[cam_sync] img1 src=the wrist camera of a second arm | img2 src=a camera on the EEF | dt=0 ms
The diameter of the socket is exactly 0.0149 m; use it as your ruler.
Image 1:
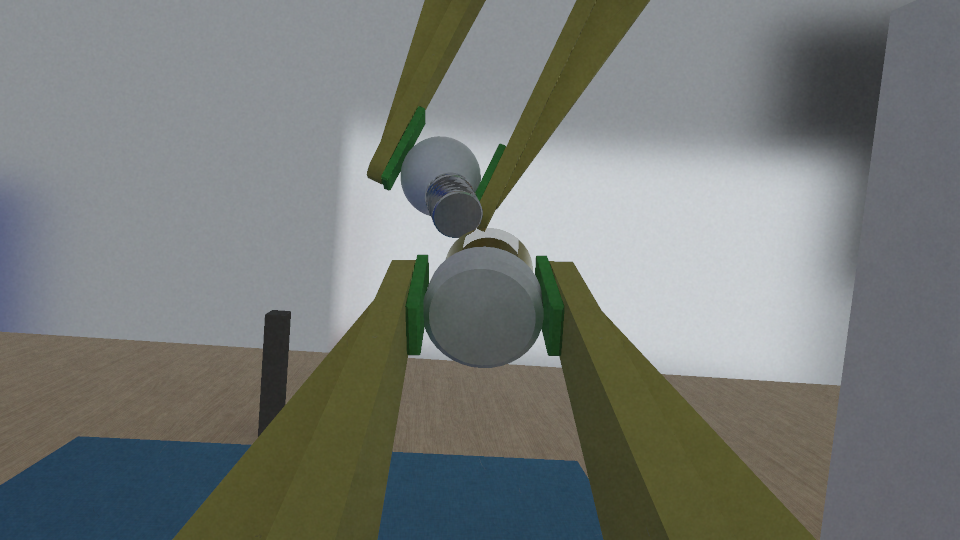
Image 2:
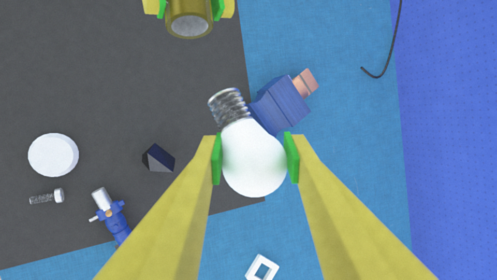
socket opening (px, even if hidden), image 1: (488, 270)
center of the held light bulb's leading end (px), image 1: (457, 215)
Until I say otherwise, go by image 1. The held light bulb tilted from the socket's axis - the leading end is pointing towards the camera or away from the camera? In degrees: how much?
away, 4°
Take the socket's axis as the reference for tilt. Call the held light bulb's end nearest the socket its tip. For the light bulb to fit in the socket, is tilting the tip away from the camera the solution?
No
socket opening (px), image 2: (189, 26)
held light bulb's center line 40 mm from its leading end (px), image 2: (266, 189)
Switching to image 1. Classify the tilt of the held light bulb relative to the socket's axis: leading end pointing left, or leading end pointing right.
right
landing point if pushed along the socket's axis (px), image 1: (443, 256)
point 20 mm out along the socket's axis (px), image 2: (194, 71)
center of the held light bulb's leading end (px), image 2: (223, 96)
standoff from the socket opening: 31.3 mm
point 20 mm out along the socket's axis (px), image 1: (492, 240)
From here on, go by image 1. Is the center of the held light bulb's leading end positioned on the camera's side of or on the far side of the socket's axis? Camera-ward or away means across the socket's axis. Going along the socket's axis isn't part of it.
camera's side
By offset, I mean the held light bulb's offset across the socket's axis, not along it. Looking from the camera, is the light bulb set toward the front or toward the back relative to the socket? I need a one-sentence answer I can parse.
It is set toward the front.
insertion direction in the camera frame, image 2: [-0.13, -0.97, 0.21]
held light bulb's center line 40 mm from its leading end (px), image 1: (435, 166)
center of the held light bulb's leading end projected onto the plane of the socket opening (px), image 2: (214, 25)
